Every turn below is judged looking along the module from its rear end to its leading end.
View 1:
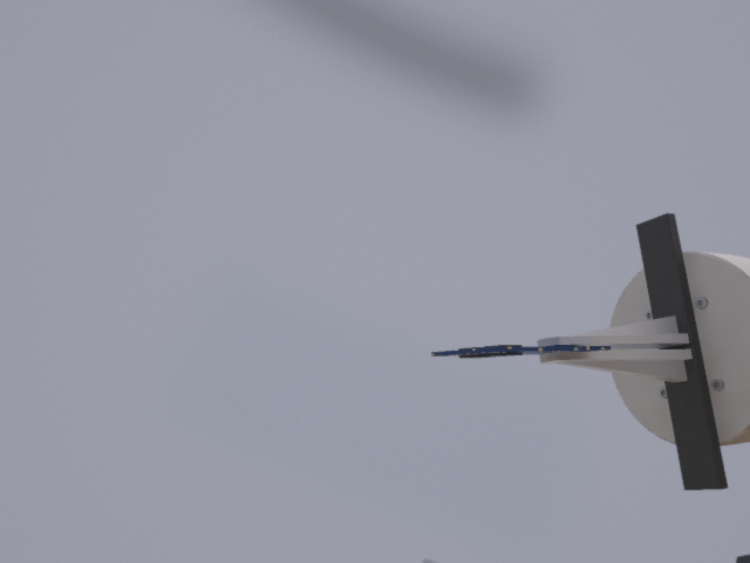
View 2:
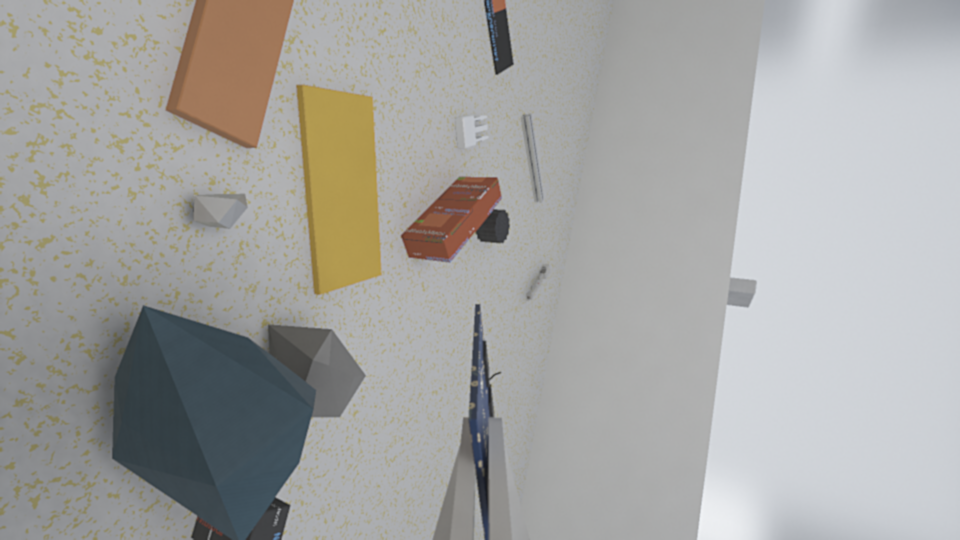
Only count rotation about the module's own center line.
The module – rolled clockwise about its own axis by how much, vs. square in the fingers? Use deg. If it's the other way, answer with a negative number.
-7
